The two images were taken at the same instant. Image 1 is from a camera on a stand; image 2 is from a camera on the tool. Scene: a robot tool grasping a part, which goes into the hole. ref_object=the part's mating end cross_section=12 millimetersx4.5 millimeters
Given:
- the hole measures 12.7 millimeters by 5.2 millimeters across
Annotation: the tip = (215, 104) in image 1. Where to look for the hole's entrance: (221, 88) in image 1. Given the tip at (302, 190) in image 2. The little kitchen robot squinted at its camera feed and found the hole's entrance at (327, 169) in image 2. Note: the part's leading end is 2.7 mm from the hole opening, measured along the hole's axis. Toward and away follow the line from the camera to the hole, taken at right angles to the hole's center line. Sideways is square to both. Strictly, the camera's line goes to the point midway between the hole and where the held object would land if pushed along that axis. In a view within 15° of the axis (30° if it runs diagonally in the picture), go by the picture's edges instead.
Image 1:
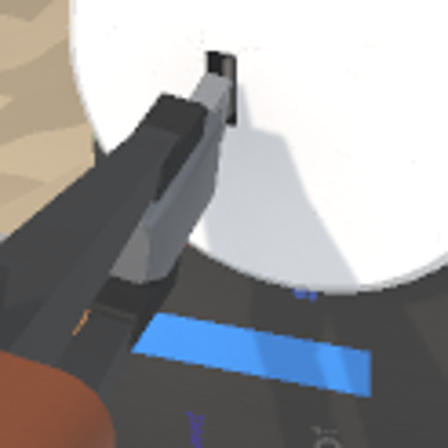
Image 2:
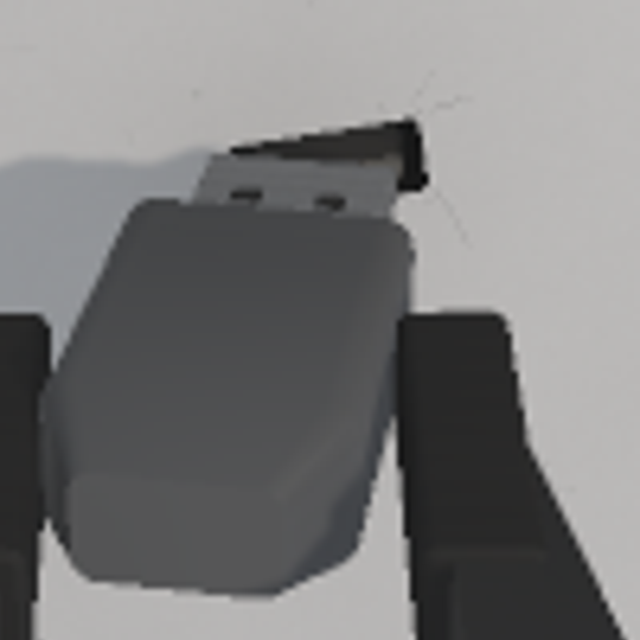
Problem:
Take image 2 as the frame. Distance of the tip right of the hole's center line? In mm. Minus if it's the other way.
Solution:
-2

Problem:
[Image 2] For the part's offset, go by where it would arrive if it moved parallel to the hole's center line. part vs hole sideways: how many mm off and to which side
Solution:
2 mm, left

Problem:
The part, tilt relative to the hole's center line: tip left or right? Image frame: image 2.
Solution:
right

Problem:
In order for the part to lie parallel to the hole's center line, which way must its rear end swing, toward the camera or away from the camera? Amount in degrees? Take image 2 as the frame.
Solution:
toward, 2°

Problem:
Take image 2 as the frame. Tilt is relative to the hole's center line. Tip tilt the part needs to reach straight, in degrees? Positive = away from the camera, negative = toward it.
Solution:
+2°

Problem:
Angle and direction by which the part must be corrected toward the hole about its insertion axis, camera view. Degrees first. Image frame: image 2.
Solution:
10° counterclockwise

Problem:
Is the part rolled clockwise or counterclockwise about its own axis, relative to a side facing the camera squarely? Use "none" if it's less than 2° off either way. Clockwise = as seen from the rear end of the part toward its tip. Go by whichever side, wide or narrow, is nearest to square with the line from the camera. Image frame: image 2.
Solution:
counterclockwise
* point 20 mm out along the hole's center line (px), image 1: (176, 138)
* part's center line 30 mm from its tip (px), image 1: (149, 212)
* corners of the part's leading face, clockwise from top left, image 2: (210, 151), (396, 166), (395, 228), (211, 213)
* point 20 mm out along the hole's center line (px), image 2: (335, 311)
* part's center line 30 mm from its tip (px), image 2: (213, 437)
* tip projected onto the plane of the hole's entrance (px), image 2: (302, 172)
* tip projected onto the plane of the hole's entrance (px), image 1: (220, 97)

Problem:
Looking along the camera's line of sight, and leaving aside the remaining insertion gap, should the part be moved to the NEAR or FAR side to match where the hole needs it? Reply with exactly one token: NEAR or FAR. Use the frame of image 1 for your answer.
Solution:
NEAR
